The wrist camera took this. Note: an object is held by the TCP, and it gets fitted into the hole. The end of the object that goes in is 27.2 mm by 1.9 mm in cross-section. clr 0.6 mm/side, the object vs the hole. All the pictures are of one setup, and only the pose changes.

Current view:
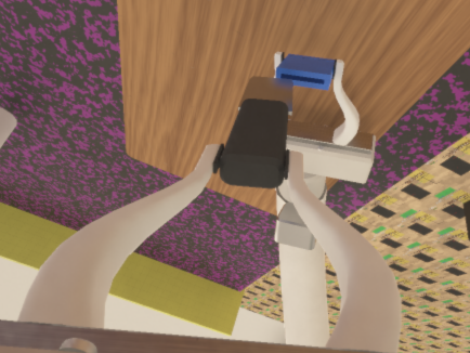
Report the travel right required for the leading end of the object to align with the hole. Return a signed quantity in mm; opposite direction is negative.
+18.7
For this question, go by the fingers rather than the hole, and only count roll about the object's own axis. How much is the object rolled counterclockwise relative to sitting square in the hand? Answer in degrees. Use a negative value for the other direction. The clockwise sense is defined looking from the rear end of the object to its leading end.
0
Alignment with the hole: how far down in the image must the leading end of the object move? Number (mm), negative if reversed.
+0.5
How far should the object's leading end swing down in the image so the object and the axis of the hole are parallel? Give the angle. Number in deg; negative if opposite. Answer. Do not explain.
+1

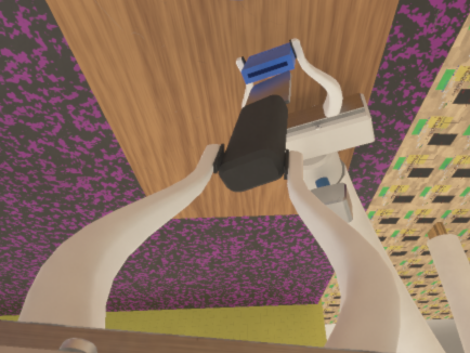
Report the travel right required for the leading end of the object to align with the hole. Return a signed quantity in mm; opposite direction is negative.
-4.3
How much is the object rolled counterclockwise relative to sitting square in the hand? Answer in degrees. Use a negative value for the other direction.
+28
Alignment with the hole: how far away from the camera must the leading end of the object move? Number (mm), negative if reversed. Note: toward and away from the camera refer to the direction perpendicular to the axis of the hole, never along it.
-0.5
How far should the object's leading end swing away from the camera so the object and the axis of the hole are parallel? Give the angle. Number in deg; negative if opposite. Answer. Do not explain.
0

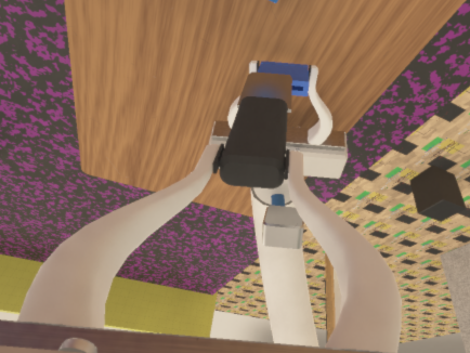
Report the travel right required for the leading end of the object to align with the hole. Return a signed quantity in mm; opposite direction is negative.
+8.4
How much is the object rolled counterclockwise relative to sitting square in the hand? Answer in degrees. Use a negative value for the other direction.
0
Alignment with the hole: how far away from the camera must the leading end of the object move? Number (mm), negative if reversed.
+7.9
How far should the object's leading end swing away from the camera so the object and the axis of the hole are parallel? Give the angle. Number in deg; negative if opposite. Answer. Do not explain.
+1

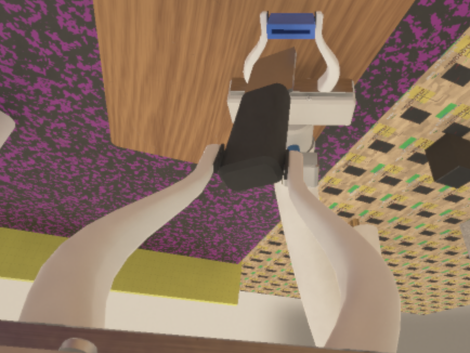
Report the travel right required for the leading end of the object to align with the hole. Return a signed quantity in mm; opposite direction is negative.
+8.2
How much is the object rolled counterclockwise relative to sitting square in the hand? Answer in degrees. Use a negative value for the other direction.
+25
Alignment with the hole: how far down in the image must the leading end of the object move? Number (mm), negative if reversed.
-1.5
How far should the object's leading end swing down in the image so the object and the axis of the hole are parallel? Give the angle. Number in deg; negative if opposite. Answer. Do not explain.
+6

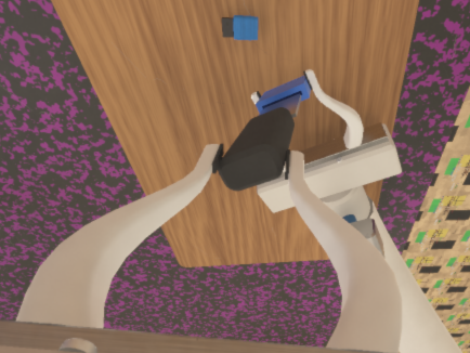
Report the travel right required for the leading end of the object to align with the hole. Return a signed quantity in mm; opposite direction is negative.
-0.4
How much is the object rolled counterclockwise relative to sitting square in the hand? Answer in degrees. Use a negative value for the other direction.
+28
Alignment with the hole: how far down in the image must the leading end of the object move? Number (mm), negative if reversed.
-0.3
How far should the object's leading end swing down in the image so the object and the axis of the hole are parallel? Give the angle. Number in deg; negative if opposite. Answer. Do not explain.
0

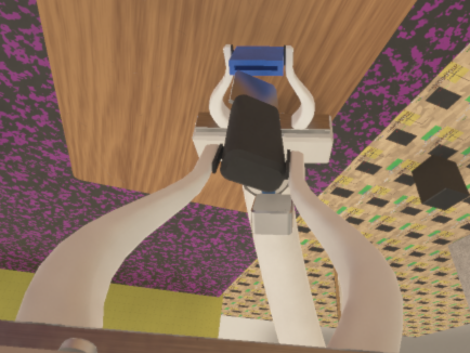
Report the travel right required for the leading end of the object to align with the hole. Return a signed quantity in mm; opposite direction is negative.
-1.5
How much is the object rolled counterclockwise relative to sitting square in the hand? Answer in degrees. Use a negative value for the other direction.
-21
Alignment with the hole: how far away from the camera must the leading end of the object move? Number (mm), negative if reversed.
-4.4

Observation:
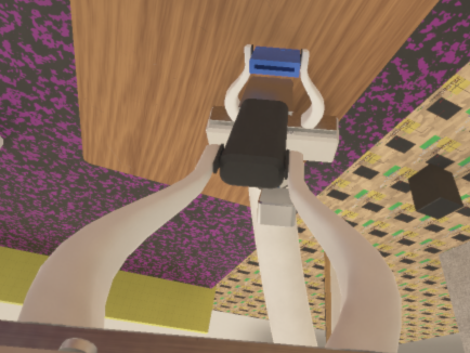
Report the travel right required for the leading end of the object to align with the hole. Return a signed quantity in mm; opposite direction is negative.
0.0
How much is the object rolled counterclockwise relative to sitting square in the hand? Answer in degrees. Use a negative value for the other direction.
0
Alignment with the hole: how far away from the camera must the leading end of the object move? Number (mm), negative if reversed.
0.0
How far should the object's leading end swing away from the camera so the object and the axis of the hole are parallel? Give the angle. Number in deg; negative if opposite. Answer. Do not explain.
0

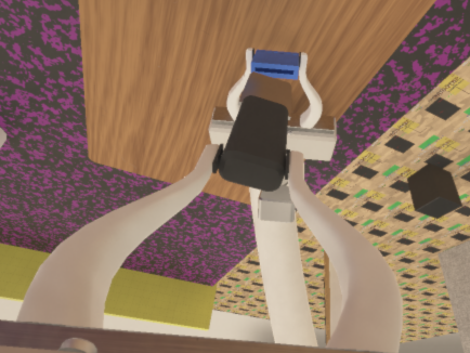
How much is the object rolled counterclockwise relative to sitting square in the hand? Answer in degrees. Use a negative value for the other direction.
-13
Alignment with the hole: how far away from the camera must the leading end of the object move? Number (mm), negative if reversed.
+5.4
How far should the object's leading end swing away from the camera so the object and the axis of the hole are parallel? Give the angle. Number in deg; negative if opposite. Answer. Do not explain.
0
